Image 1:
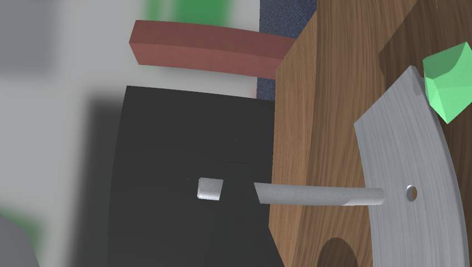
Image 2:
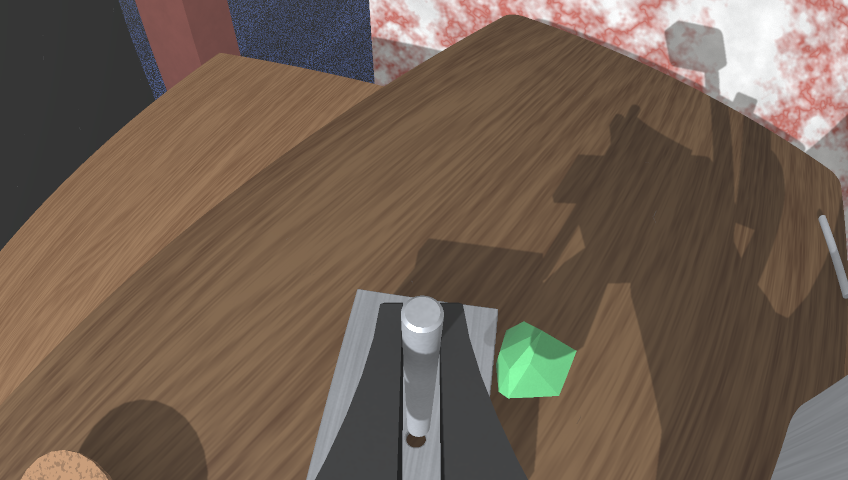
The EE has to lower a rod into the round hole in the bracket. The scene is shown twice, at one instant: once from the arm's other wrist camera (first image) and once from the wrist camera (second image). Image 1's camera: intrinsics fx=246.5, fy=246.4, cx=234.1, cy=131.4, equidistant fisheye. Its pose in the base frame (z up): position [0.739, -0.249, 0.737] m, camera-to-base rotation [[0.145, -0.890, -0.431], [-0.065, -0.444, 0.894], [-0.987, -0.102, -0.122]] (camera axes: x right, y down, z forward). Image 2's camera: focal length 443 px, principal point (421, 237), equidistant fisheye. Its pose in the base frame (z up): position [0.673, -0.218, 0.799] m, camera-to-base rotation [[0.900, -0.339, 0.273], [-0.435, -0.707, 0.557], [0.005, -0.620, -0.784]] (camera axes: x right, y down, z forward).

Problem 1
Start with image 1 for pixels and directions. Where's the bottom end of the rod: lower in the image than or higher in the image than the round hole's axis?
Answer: lower
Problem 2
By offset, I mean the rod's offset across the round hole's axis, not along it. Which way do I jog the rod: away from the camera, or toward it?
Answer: away
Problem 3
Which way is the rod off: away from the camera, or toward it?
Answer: toward
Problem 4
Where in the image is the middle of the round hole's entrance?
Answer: (411, 193)
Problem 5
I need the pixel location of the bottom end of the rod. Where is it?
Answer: (380, 196)
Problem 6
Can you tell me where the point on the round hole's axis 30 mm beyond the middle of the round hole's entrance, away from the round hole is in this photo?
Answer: (363, 195)
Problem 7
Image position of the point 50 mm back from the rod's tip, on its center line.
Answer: (264, 193)
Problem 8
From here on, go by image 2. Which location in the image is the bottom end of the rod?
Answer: (418, 426)
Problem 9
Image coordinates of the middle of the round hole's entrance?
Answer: (416, 437)
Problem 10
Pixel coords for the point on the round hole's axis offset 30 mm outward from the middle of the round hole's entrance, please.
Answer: (415, 415)
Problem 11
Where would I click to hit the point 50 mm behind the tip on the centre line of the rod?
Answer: (420, 364)
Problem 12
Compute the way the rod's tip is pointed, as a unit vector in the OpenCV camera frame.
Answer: [-0.01, 0.63, 0.78]
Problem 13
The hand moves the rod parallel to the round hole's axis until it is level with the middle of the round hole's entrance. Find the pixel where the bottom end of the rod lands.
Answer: (418, 440)
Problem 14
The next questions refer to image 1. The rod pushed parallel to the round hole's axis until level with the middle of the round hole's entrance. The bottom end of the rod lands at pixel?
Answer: (413, 194)
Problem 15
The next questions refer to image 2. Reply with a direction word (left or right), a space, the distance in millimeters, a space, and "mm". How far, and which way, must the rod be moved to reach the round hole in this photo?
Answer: left 0.9 mm
